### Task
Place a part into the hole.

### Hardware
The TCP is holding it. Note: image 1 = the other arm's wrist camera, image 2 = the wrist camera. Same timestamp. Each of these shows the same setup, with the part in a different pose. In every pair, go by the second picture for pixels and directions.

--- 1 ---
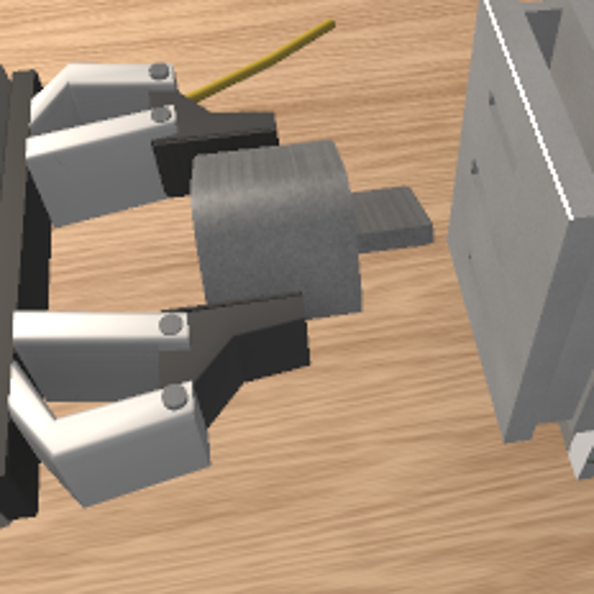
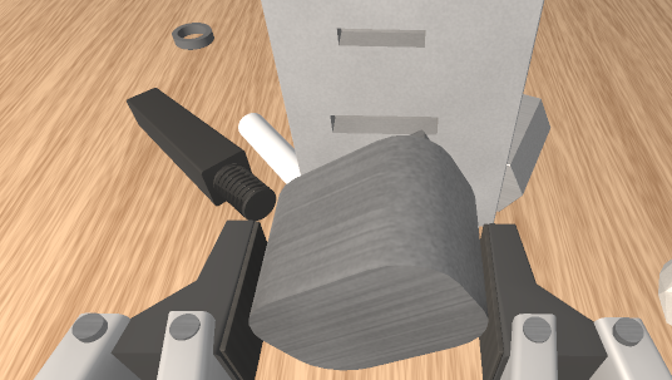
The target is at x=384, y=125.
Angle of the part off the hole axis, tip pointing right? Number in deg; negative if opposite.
0
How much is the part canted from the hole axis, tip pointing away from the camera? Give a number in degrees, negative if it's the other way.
-1
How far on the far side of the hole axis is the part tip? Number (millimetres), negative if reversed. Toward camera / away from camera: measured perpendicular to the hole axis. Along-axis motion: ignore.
-2.1
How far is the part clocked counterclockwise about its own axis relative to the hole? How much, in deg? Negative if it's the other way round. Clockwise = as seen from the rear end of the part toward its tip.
+31
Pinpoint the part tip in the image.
x=380, y=155

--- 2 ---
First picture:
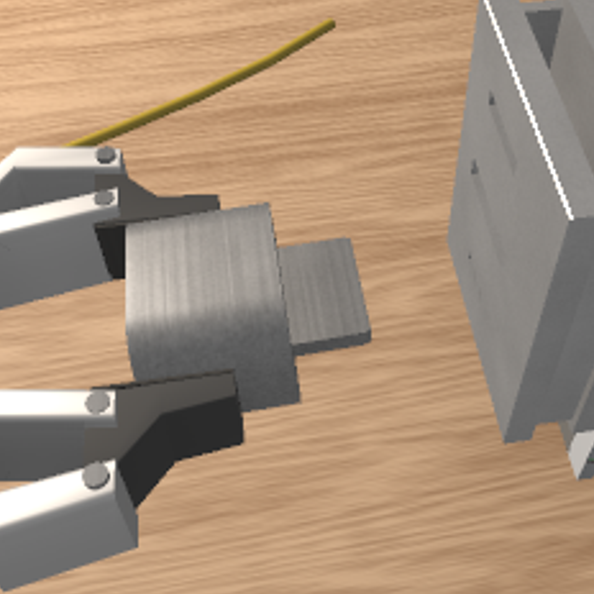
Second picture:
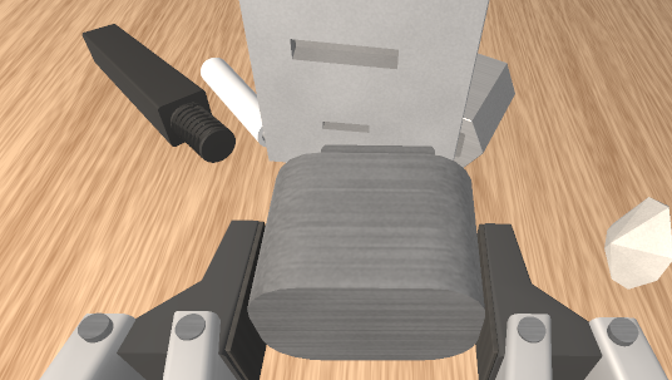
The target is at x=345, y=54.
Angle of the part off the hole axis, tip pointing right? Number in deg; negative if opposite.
-1
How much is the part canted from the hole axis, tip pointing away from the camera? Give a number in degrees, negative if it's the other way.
-3
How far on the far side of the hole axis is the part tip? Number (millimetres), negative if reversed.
+6.1
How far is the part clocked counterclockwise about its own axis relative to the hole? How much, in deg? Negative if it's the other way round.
+4
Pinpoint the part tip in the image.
x=378, y=151
